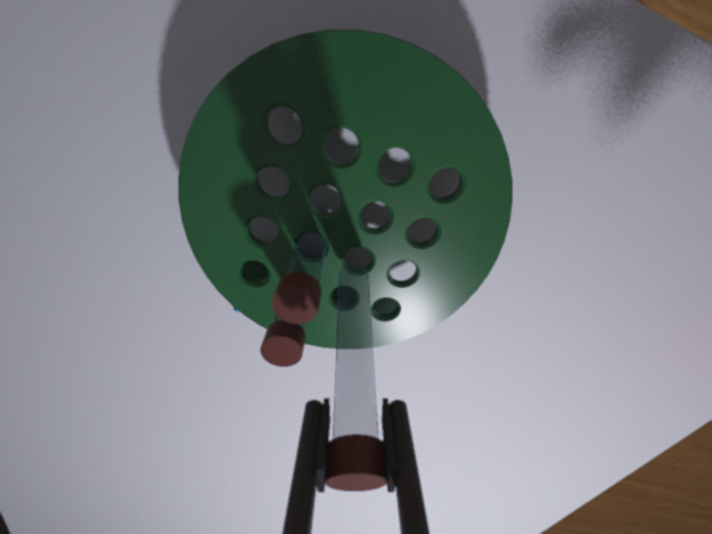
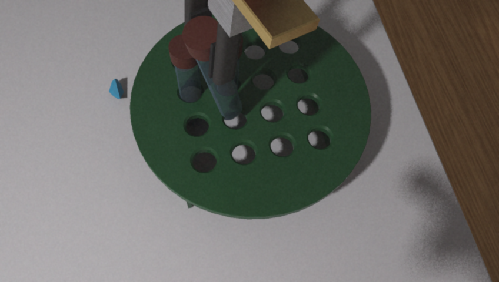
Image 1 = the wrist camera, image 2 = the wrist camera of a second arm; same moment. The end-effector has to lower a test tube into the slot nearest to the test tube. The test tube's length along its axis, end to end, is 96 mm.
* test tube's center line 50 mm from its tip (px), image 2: [218, 75]
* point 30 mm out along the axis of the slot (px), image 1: [359, 290]
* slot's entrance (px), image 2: [235, 117]
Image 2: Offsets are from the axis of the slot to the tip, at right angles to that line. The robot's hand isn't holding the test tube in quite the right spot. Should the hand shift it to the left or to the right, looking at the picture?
It should shift it to the right.
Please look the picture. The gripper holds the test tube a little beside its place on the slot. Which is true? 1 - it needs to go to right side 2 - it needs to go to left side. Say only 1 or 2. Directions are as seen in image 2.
1
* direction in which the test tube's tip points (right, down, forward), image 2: [0.11, 0.31, 0.94]
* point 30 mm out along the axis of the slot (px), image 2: [236, 95]
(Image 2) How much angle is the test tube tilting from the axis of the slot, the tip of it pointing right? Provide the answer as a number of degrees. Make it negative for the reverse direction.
9
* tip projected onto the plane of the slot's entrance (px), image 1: [353, 264]
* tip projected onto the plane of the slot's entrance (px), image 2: [230, 115]
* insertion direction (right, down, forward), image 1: [0.00, -0.50, 0.87]
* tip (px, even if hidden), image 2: [231, 108]
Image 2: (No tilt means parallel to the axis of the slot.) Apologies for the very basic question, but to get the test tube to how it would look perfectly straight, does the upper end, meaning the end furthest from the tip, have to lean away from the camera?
Yes
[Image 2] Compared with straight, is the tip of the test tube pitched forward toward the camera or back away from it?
The tip is pitched back away from the camera.
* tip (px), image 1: [353, 274]
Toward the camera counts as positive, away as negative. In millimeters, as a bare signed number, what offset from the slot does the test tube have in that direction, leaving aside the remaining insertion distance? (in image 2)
-1.1
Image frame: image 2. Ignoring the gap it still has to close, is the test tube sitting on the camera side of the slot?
No
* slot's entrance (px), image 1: [358, 260]
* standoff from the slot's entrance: 10.8 mm
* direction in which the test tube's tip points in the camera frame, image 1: [-0.01, -0.66, 0.75]
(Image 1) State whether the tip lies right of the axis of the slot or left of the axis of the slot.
left
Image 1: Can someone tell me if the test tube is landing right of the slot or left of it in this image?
It's landing left of it.
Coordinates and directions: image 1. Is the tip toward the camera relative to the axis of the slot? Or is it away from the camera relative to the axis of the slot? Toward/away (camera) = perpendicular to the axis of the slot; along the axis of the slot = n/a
away
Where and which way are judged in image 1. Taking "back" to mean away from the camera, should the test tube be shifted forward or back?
forward
